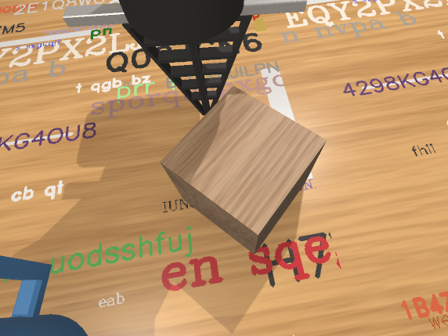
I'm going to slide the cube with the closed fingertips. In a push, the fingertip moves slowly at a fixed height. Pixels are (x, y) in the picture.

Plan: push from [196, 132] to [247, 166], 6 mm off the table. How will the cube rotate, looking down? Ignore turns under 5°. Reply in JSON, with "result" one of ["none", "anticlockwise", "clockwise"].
{"result": "clockwise"}

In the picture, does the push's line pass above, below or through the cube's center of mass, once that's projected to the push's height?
Above it

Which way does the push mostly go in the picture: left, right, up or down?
right
